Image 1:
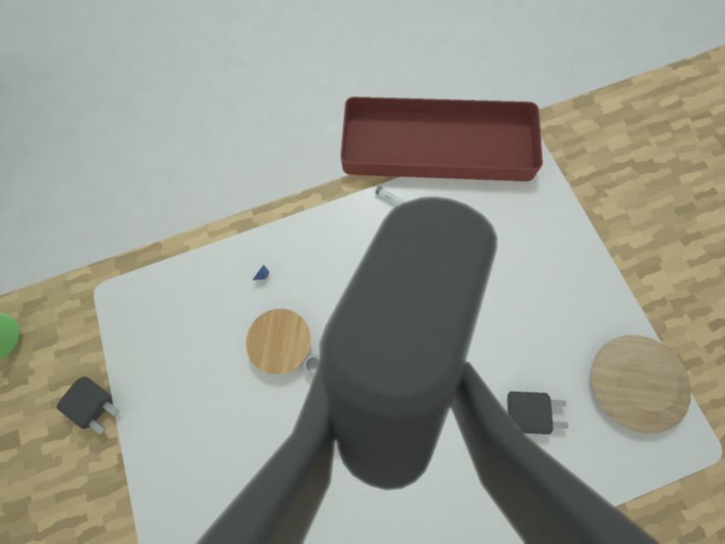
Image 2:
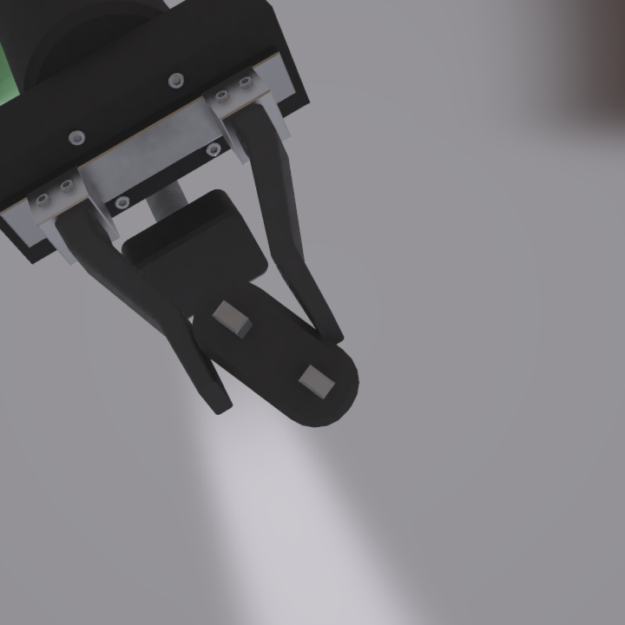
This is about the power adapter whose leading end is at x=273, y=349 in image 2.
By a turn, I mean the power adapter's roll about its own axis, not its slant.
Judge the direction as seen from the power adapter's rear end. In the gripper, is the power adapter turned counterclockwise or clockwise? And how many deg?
22° clockwise
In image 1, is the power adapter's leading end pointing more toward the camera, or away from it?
away
